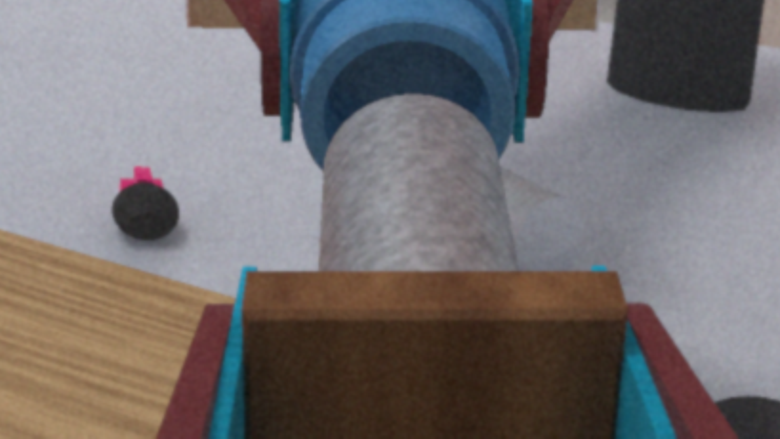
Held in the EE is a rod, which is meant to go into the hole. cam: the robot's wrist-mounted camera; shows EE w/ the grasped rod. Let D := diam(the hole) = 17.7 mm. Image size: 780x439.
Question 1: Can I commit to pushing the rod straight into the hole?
Yes. It's lined up and straight, so guide it straight in.
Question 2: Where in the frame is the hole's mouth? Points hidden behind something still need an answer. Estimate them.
[407, 116]
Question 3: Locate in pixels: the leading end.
[410, 162]
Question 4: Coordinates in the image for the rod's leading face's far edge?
[414, 219]
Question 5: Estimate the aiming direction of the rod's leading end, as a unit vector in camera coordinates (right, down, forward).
[-0.04, -0.36, 0.93]
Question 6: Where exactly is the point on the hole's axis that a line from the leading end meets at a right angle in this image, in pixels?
[410, 162]
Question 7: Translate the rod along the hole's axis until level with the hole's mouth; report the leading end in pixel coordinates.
[408, 116]
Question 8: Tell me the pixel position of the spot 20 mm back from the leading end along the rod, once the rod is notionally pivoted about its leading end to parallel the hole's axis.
[418, 286]
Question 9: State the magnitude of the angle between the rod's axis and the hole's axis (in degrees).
0 degrees
